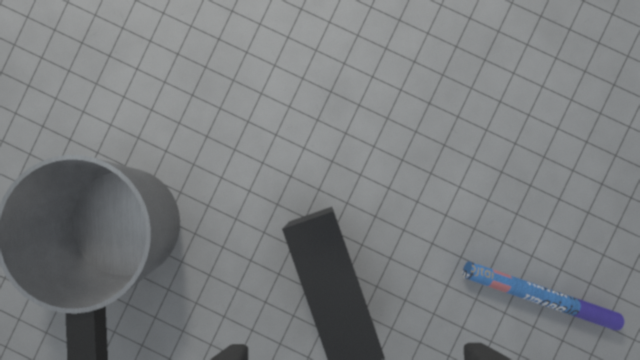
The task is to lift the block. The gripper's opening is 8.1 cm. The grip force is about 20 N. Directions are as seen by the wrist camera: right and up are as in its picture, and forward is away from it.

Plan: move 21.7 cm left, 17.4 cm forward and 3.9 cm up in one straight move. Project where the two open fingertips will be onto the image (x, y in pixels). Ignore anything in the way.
(43, 210) and (134, 209)

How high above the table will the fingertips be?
2.2 cm

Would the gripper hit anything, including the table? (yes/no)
yes

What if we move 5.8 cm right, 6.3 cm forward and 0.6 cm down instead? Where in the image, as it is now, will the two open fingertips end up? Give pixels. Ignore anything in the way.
(375, 308) and (521, 307)

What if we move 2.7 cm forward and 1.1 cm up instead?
(260, 300) and (438, 299)

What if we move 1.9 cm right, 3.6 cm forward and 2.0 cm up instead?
(303, 275) and (472, 273)

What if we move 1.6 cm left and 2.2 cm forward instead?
(222, 328) and (406, 327)
